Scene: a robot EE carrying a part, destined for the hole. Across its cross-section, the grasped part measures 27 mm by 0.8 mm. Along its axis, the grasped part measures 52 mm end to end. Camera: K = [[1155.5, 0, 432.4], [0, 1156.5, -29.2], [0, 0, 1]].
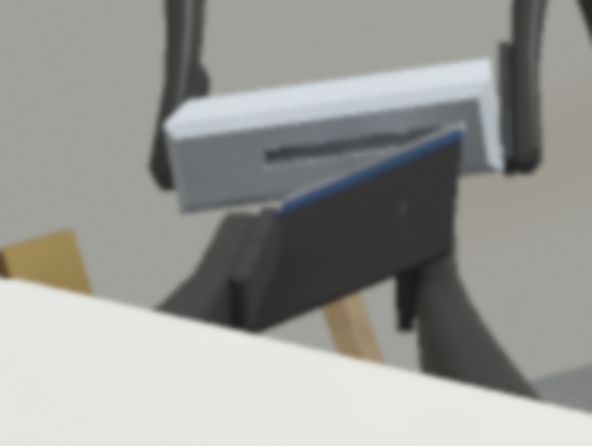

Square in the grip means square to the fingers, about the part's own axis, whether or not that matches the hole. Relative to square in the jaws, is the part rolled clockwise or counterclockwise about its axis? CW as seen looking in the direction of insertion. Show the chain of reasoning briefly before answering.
Across its tip, its midline runs from (290, 196) to (461, 124)
Square in the fingers, that would run from (282, 161) to (468, 160)
So it's rolled about 23° counterclockwise
So: counterclockwise
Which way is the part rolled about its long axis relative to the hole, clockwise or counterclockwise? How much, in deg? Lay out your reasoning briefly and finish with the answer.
Across its tip, its midline runs from (290, 196) to (461, 124)
Matched to the hole, that would run from (283, 172) to (467, 148)
So it's rolled about 15° counterclockwise
So: counterclockwise, 15°
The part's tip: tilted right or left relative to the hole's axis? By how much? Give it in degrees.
right, 1°
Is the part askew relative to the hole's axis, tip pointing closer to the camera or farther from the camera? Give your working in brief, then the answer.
Tip at (375, 160)
50 mm back along its center line: (324, 295)
If it were straight, that would be at (329, 311)
The difference has a component of 13.0 px closer to the camera
At about 9.81 px/mm, that's 13.0 / 9.81 = 1.3 mm
Its tail end leans asin(1.3 / 50) = 1° that way, so its tip points farther from the camera
So: farther
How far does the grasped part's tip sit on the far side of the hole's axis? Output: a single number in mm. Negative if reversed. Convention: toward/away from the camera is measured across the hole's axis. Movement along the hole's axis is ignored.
0.6
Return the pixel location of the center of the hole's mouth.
(362, 145)
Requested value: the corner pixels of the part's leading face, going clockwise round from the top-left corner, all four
(289, 193), (459, 121), (462, 126), (291, 198)
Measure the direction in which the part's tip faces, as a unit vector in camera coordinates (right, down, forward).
[0.05, -0.10, 0.99]
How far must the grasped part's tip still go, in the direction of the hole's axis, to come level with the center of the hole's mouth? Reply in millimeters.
2.8 mm
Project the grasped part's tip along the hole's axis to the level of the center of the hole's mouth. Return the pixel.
(377, 154)
